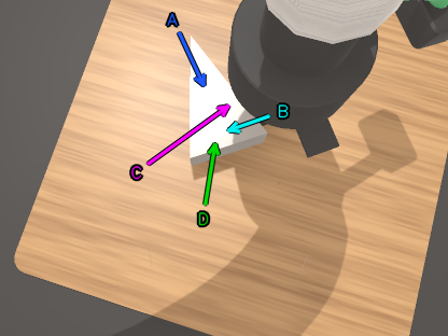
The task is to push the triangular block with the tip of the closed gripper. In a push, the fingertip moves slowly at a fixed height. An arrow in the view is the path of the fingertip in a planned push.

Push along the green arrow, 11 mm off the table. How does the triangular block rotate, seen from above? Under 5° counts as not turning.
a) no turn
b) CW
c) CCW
a
